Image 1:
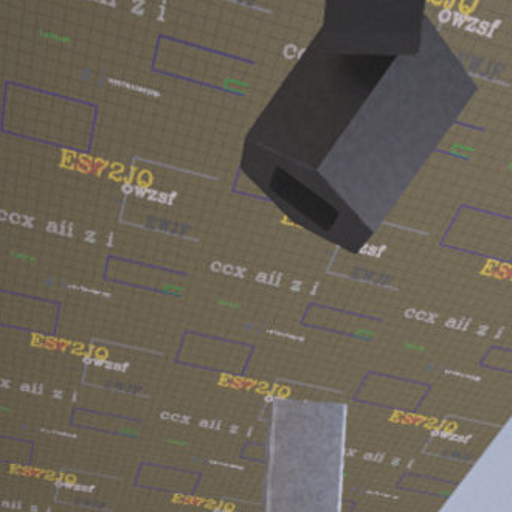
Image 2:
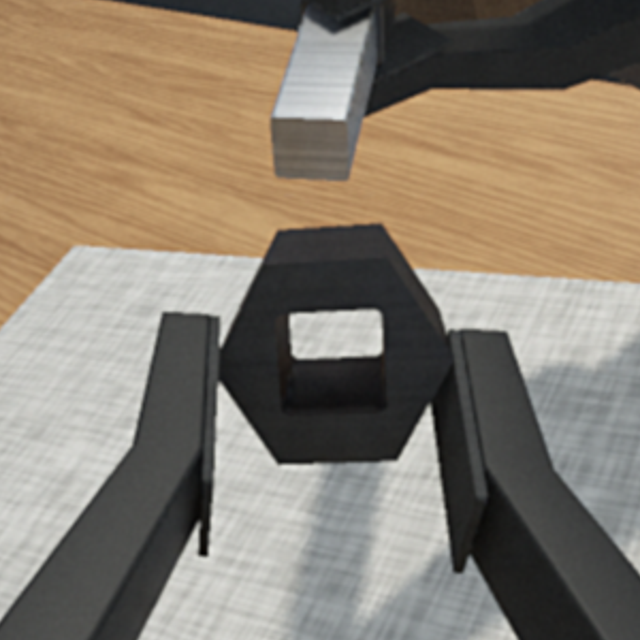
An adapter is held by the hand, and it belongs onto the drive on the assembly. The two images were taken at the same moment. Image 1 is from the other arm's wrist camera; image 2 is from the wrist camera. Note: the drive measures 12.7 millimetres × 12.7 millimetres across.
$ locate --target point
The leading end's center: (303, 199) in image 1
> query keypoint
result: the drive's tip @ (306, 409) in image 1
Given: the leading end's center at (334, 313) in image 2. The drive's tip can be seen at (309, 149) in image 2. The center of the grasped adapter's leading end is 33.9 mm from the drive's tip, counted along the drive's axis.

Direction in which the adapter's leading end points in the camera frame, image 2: [0.15, -0.21, 0.97]
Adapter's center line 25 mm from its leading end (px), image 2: (331, 357)
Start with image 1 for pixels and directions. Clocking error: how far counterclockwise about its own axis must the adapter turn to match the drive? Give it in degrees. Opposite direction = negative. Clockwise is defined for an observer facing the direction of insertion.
-4.0
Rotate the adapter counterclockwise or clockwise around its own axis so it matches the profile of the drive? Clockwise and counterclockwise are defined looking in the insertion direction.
Clockwise
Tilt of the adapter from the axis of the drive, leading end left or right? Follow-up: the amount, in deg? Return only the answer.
Left, 32.3 degrees
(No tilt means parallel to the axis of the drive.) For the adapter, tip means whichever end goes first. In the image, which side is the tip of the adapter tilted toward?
Left
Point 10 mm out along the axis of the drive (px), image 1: (309, 354)
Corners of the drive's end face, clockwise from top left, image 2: (269, 116), (347, 119), (349, 181), (274, 178)
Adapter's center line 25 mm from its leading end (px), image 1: (391, 75)
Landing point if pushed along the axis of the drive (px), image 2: (366, 170)
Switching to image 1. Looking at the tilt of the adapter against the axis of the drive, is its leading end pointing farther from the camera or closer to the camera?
Farther
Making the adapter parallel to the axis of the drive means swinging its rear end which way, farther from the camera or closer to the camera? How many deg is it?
Farther, 5.6 degrees
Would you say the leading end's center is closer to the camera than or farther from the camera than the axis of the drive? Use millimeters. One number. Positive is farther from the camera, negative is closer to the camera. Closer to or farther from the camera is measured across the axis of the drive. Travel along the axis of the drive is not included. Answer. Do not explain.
-9.6
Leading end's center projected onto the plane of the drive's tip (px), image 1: (290, 395)
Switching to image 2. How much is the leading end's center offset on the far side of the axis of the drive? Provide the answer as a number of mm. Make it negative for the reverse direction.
1.5
